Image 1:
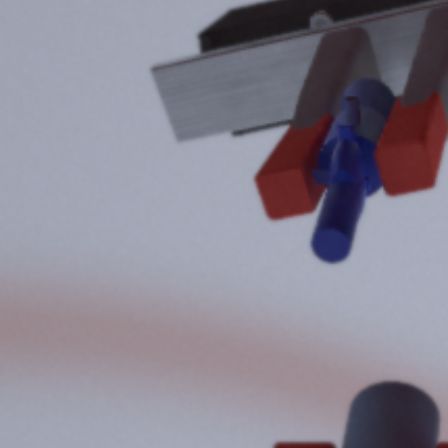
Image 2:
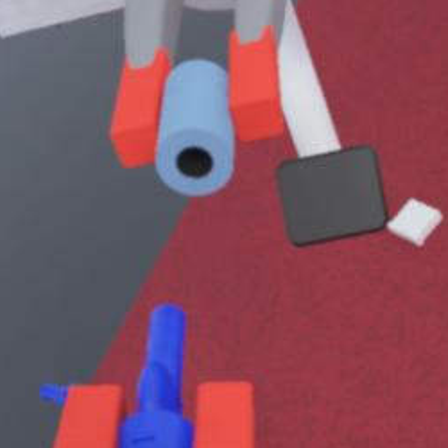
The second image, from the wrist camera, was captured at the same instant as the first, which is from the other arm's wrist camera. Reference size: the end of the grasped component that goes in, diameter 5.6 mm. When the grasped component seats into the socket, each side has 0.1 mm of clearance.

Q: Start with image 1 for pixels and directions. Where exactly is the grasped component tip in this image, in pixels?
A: (330, 246)
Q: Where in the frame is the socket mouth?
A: (394, 417)
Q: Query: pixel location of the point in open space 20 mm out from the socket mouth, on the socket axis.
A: (405, 335)
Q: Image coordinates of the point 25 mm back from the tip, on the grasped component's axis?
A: (352, 168)
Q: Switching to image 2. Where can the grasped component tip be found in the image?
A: (168, 317)
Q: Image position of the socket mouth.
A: (194, 162)
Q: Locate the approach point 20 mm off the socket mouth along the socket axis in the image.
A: (189, 238)
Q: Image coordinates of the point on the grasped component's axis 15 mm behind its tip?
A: (162, 384)
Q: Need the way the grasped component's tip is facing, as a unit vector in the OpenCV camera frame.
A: [-0.02, -0.69, 0.73]
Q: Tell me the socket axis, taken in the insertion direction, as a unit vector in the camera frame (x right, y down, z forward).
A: [-0.02, -0.69, 0.73]
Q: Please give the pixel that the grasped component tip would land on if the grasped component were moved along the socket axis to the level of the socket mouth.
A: (173, 258)
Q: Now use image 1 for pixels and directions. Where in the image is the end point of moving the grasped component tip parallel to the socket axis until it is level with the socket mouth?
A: (314, 307)
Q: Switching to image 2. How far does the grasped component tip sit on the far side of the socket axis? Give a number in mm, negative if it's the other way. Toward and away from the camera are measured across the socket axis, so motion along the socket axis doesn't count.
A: 19.6
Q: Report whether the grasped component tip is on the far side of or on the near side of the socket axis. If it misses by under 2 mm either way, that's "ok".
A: far side
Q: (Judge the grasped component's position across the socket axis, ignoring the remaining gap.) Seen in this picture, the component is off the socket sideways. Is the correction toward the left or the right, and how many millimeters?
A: Toward the right, 2.2 mm
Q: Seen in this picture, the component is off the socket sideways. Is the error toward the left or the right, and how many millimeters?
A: Toward the left, 2.2 mm
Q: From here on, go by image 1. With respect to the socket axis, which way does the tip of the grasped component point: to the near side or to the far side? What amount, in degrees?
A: 0°
